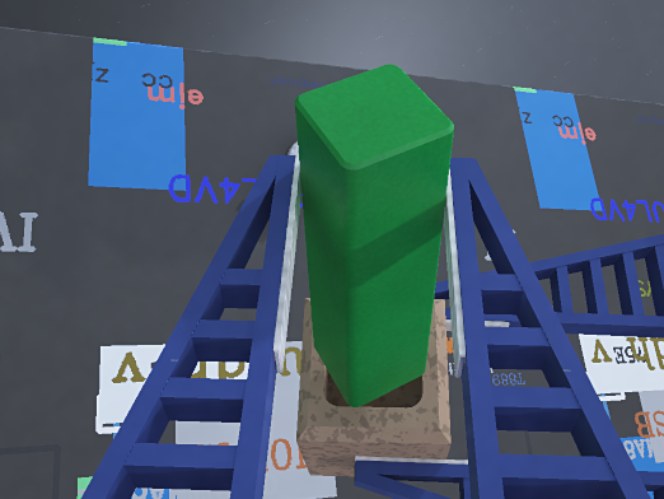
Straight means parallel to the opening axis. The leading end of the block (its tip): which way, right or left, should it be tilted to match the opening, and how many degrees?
Right, 2°

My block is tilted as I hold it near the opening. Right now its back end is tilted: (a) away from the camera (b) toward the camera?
a

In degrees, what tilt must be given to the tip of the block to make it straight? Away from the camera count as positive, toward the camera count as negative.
+12°

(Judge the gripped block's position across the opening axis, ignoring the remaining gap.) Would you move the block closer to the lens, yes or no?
No

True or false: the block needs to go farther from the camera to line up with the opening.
True

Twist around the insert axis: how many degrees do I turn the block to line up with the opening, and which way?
30°, clockwise

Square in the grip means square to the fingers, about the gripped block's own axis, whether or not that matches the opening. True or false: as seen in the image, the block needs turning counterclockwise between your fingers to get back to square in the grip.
False

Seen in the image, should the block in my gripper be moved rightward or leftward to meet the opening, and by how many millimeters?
Rightward, 0.9 mm

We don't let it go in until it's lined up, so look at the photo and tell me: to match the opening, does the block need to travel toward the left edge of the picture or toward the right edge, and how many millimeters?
Toward the right edge, 0.9 mm

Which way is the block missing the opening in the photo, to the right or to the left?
It's missing it to the left.
